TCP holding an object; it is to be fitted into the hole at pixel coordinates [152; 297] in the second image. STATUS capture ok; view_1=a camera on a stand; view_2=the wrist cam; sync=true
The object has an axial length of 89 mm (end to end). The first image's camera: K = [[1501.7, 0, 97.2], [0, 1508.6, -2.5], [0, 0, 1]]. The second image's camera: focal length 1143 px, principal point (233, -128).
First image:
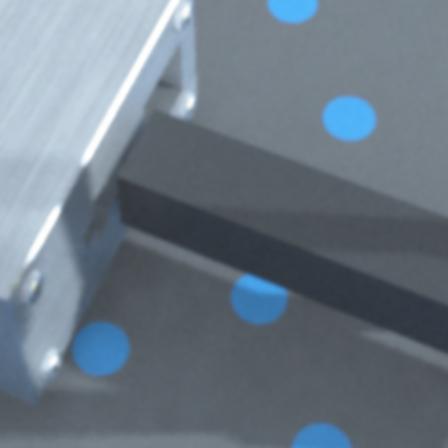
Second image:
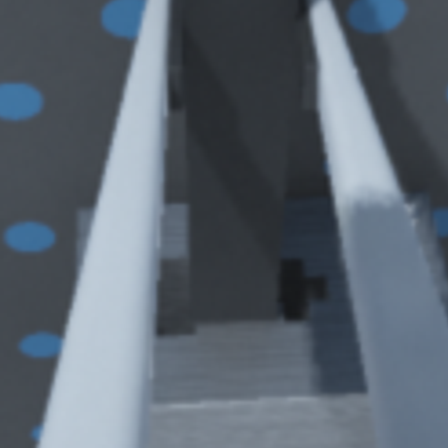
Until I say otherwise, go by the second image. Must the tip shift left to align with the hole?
yes
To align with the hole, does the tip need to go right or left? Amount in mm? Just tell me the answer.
13.9 mm left
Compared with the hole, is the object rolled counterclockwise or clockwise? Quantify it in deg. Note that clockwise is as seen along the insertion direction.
3 degrees clockwise
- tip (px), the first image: (137, 166)
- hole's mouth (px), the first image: (163, 97)
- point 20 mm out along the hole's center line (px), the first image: (271, 136)
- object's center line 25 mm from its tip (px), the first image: (275, 219)
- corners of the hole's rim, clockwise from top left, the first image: (180, 40), (182, 88), (147, 153), (143, 106)
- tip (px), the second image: (232, 283)
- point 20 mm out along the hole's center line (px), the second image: (148, 230)
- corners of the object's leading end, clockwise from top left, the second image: (190, 246), (272, 245), (276, 322), (189, 323)
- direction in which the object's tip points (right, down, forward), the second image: [-0.01, 0.78, 0.63]
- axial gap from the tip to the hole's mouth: 1.5 mm
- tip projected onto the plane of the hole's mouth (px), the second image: (232, 288)
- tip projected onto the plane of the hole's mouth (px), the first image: (129, 163)
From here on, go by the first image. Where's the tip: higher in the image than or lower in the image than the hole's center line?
lower
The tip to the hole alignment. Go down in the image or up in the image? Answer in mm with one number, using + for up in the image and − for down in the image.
12.6
